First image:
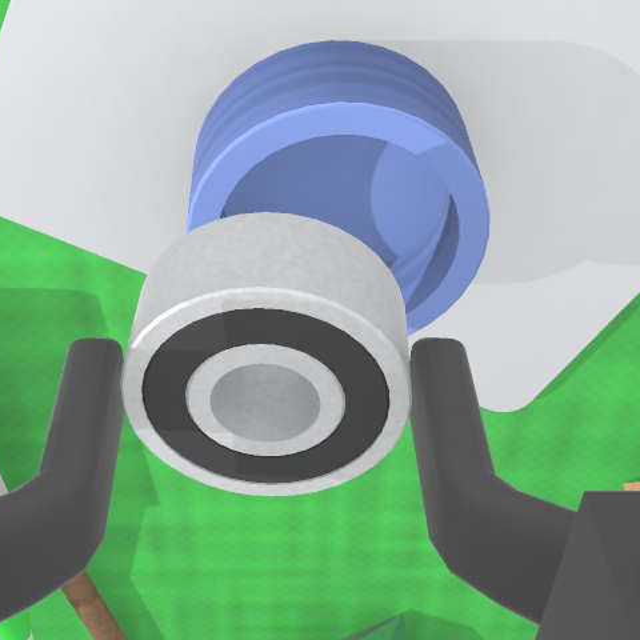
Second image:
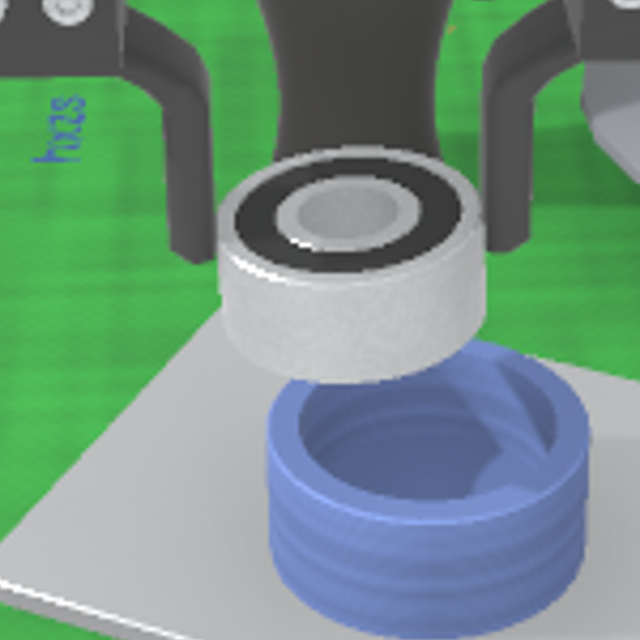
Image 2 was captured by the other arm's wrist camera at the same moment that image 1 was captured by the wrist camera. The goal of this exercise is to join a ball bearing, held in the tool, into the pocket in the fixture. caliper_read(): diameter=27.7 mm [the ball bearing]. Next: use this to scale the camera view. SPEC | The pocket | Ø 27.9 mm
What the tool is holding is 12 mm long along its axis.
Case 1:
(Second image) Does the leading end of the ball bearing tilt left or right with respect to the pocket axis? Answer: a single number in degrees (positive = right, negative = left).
3
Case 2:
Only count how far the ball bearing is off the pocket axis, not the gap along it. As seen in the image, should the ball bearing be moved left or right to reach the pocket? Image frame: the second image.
Right
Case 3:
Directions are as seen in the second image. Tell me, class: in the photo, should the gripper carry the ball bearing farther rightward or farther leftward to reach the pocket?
It should carry it farther rightward.
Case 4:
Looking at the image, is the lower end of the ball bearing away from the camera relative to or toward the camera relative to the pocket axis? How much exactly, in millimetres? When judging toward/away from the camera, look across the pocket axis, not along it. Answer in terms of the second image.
toward, 0.3 mm
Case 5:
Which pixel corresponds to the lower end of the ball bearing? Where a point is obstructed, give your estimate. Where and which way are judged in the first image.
(271, 324)
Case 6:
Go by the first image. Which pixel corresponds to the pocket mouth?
(337, 242)
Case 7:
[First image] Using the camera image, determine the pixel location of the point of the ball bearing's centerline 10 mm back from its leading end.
(266, 391)
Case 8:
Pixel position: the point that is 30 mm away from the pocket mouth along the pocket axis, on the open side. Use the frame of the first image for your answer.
(355, 432)
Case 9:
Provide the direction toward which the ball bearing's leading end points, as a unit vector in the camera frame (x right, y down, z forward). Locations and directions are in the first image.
[0.06, -0.67, 0.74]
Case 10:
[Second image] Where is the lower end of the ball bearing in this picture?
(355, 308)
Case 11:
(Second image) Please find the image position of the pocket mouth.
(428, 422)
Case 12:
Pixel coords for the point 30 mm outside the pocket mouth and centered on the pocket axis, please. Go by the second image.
(429, 180)
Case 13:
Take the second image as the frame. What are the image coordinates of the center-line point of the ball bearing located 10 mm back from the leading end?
(349, 226)
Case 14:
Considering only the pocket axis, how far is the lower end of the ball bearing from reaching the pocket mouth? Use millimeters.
14.8 mm
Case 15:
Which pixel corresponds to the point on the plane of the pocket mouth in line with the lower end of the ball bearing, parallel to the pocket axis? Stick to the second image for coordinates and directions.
(356, 423)
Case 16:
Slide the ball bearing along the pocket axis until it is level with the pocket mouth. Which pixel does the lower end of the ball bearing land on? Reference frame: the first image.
(270, 241)
